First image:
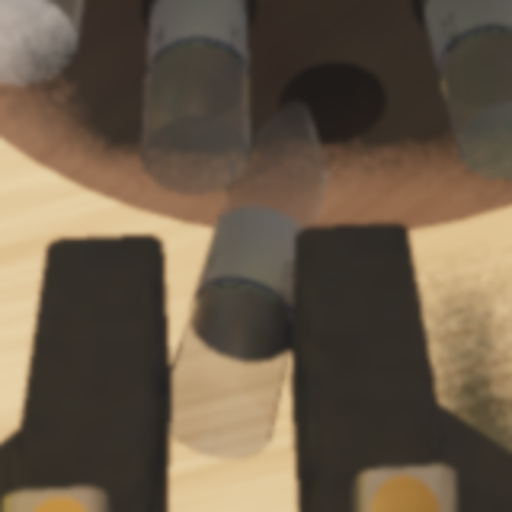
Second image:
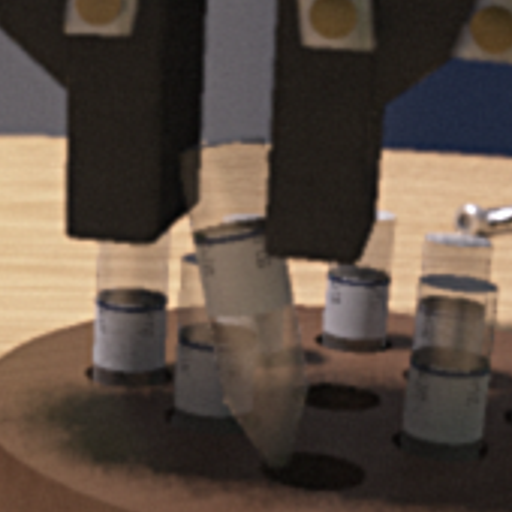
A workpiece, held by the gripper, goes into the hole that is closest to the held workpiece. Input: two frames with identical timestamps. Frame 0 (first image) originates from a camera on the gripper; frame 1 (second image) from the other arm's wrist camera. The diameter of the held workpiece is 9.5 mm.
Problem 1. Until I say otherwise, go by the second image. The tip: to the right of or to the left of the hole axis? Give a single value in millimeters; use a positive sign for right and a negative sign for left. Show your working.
Tip at (278, 464), hole at (313, 471)
Gap along the axis ≈ 0.4 mm
Pushed straight in, it lands at (278, 467)
Its miss has a component of 34.7 px left
Scale that way ≈ 8.96 px/mm
Offset = 34.7 / 8.96 = 3.9 mm
So: -3.9
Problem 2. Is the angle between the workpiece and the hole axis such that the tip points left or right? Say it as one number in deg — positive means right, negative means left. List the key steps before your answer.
Tip at (278, 464)
30 mm back along its center line: (230, 198)
If it were straight, that would be at (298, 196)
The difference has a component of 68.1 px left
At about 9.45 px/mm, that's 68.1 / 9.45 = 7.2 mm
Its tail end leans asin(7.2 / 30) = 14° that way, so its tip points right
So: 14
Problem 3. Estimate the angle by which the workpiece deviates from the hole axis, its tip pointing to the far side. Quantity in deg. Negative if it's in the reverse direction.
-3
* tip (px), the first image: (297, 109)
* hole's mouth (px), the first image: (332, 103)
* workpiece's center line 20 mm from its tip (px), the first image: (257, 260)
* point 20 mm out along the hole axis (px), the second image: (327, 296)
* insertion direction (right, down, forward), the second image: [-0.03, 0.94, 0.34]
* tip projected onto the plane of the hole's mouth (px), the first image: (296, 106)
